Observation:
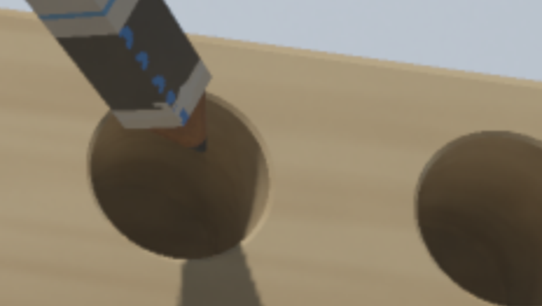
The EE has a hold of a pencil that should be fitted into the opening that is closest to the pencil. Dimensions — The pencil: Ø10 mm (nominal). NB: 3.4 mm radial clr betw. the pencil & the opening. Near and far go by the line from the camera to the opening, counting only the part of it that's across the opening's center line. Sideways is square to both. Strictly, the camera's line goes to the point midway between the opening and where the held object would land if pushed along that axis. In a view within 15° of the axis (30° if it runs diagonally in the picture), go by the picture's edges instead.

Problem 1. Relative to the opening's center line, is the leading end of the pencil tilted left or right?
right
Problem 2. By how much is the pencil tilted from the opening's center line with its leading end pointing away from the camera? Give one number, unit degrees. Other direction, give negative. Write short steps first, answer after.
Leading end at (201, 147)
30 mm back along its center line: (126, 40)
If it were straight, that would be at (269, 16)
The difference has a component of 71.9 px toward the camera
At about 10.88 px/mm, that's 71.9 / 10.88 = 6.6 mm
Its back end leans asin(6.6 / 30) = 13° that way, so its leading end points away from the camera
Final answer: 13
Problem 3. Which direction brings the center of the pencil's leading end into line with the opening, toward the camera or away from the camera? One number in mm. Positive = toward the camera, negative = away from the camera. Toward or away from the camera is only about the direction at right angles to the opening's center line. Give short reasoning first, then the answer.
Leading end at (201, 147), opening at (180, 172)
Gap along the axis ≈ 0.3 mm
Pushed straight in, it lands at (201, 149)
Its miss has a component of 30.3 px away from the camera
Scale that way ≈ 9.69 px/mm
Offset = 30.3 / 9.69 = 3.1 mm
Final answer: 3.1
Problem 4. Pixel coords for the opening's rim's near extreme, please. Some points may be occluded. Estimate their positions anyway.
(142, 246)
